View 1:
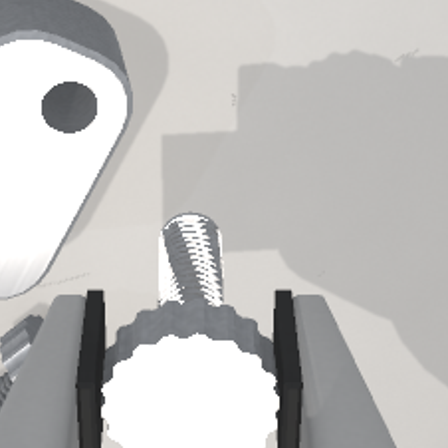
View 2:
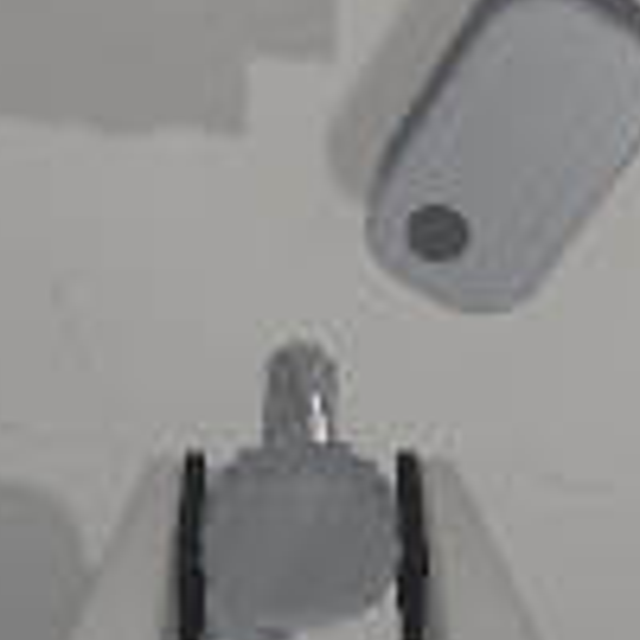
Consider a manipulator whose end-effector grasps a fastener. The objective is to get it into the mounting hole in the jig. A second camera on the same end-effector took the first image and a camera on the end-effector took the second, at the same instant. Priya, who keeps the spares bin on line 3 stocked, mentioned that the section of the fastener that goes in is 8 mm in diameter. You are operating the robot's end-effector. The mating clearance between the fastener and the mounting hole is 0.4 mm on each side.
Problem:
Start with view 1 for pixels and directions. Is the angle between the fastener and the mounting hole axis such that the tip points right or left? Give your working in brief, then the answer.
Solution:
Tip at (190, 237)
30 mm back along its center line: (190, 387)
If it were straight, that would be at (234, 382)
The difference has a component of 43.1 px left
At about 9.26 px/mm, that's 43.1 / 9.26 = 4.7 mm
Its rear end leans asin(4.7 / 30) = 9° that way, so its tip points right
Answer: right
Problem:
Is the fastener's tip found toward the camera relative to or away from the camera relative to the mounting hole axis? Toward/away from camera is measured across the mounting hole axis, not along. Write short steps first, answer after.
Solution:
View 1: tip at (190, 237), mounting hole at (69, 107)
View 2: tip at (300, 370), mounting hole at (437, 234)
Let g be the gap along the axis, d the offset away from view 1's camera, and s the offset to the right in view 1
s ≈ 12.3 mm
In view 1 it looks 18.8 mm out along the axis: 0.44 g + 0.9 d - 0.06 s = 18.8
In view 2 it looks 17.6 mm out along the axis: 0.45 g - 0.86 d + 0.25 s = 17.6
Solving: g = 38.1 mm, d = 3.1 mm
Answer: away
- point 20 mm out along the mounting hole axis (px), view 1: (80, 170)
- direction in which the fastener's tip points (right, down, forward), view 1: [0.00, -0.51, 0.86]
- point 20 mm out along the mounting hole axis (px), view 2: (425, 306)
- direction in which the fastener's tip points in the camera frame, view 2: [0.00, -0.51, 0.86]
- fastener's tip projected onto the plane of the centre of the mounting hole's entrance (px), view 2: (344, 222)
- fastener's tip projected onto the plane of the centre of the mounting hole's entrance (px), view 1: (151, 106)
